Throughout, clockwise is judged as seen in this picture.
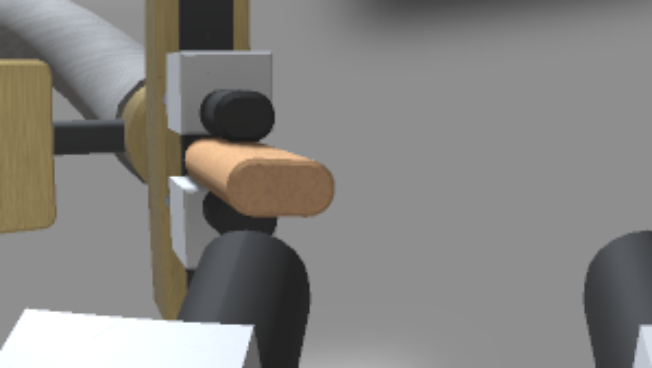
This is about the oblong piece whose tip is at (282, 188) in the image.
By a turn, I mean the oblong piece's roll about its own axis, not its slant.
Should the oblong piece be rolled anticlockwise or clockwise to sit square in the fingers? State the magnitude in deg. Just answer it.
5 degrees anticlockwise
